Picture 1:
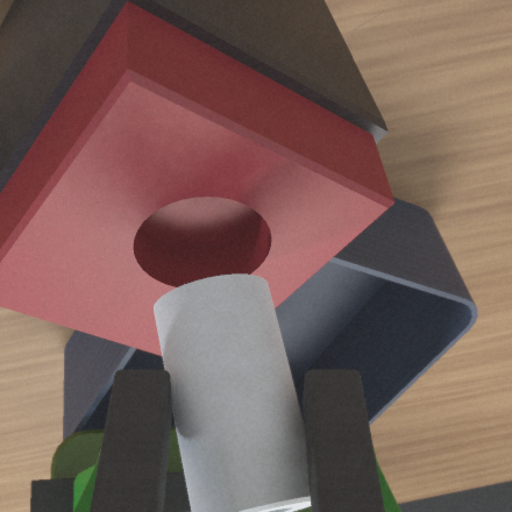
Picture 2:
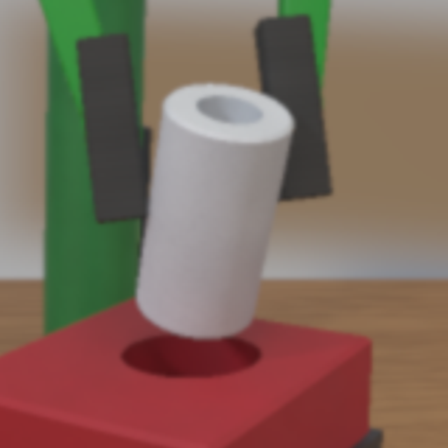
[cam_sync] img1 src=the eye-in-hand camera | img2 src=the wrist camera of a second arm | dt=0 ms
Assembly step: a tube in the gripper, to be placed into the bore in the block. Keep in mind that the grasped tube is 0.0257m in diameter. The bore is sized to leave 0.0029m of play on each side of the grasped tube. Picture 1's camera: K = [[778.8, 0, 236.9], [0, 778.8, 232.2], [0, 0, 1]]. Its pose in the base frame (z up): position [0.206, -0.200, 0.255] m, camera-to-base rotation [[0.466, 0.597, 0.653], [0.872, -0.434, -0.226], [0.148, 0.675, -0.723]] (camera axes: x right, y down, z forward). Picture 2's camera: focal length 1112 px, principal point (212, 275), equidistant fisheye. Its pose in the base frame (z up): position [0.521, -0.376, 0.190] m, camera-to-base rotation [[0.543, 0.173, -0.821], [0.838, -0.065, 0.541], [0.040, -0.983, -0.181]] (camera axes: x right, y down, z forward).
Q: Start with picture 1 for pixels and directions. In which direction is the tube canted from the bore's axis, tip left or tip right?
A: Left
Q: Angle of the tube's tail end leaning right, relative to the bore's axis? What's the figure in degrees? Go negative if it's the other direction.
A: 7
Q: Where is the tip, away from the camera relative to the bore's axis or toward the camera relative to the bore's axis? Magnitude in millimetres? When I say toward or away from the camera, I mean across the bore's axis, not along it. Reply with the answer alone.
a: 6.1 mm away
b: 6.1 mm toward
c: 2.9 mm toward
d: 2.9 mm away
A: d
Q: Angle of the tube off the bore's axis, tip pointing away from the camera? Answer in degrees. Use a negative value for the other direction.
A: -18
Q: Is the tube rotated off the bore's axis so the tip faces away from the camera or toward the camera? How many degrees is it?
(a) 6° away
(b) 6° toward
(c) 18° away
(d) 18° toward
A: d
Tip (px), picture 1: (211, 298)
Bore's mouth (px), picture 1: (202, 246)
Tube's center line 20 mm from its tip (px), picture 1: (231, 387)
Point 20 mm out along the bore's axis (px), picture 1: (209, 317)
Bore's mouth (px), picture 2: (191, 354)
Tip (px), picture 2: (195, 302)
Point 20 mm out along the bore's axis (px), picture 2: (190, 267)
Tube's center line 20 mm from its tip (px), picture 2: (209, 223)
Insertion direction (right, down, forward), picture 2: [0.01, 0.97, 0.26]
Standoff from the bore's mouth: 12.8 mm
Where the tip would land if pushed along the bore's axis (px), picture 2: (196, 358)
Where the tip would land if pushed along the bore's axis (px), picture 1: (207, 254)
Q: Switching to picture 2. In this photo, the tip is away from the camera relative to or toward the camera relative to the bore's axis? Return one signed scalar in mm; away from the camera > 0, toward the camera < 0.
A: -2.8
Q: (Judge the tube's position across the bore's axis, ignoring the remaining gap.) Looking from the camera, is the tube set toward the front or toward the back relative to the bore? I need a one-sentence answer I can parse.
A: It is set toward the front.
